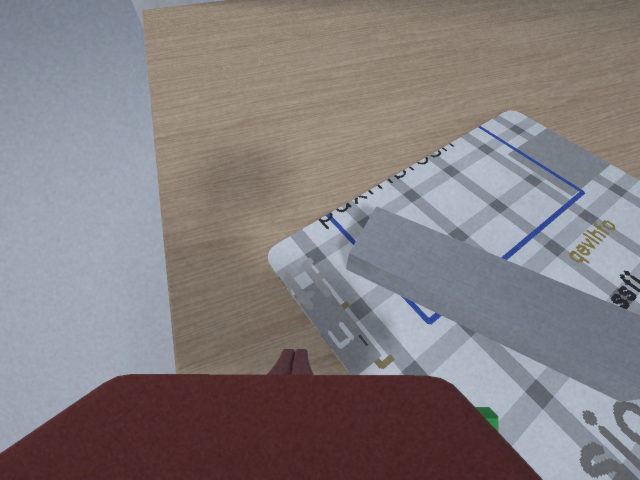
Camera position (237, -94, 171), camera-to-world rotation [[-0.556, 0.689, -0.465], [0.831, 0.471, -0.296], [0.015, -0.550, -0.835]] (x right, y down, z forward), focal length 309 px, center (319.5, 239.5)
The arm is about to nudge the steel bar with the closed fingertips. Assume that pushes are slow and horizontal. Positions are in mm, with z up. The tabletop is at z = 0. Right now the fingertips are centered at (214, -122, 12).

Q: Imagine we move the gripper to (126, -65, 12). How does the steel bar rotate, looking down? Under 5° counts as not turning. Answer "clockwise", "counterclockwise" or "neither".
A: clockwise
